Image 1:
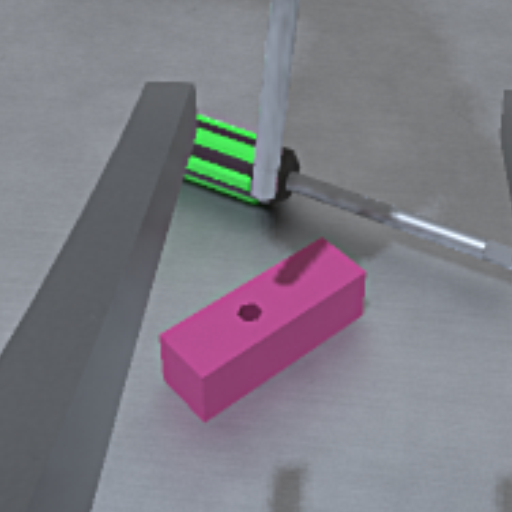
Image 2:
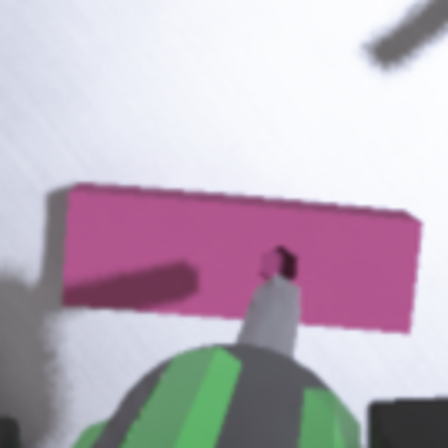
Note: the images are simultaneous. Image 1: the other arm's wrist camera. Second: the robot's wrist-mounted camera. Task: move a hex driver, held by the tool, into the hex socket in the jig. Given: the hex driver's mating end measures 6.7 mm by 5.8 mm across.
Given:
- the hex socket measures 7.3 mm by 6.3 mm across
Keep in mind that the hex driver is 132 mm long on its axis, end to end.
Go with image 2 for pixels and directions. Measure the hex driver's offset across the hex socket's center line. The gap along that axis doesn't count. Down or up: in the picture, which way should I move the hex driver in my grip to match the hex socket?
down

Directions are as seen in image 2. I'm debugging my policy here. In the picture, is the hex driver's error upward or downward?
Upward

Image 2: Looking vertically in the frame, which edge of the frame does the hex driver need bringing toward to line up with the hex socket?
The bottom edge

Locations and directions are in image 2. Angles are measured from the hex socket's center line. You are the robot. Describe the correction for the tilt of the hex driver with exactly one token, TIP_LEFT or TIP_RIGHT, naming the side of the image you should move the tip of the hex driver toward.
TIP_LEFT

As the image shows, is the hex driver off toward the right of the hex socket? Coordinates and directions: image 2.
No

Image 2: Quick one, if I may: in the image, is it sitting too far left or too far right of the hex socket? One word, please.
left
